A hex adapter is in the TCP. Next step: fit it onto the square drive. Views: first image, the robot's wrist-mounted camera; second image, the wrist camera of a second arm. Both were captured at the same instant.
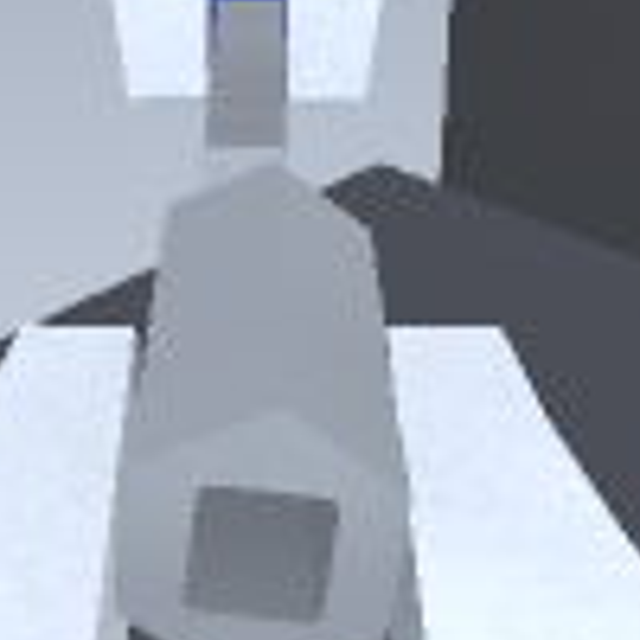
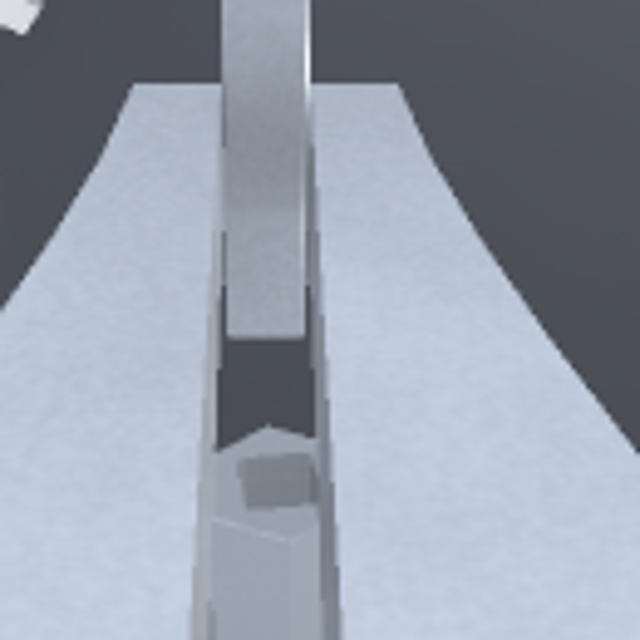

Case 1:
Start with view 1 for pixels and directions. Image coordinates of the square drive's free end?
(245, 188)
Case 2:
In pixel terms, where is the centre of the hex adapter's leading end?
(260, 271)
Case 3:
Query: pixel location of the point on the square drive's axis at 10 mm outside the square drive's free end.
(244, 230)
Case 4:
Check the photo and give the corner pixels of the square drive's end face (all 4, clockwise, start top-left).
(202, 147), (288, 147), (287, 229), (202, 229)
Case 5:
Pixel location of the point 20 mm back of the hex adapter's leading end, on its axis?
(260, 392)
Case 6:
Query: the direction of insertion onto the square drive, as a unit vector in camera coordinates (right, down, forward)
[-0.01, -0.35, 0.94]
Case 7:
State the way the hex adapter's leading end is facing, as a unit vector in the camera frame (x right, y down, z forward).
[-0.01, -0.36, 0.93]
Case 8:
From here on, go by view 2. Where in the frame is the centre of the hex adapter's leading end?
(279, 480)
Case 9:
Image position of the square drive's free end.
(265, 312)
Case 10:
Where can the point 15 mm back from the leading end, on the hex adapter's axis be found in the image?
(278, 591)
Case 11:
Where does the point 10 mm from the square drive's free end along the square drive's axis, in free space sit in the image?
(265, 404)
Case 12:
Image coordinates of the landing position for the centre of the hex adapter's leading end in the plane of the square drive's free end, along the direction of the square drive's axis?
(280, 313)
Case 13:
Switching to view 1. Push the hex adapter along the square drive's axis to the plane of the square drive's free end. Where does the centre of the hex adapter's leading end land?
(261, 186)
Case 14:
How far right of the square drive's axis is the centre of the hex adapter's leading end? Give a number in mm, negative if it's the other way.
1.2
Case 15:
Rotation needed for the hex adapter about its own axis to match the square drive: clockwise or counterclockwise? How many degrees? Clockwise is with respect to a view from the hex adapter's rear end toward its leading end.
7.4° counterclockwise
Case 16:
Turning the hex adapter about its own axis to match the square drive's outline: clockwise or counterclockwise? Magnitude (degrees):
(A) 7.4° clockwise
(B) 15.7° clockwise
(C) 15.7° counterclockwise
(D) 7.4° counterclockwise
D
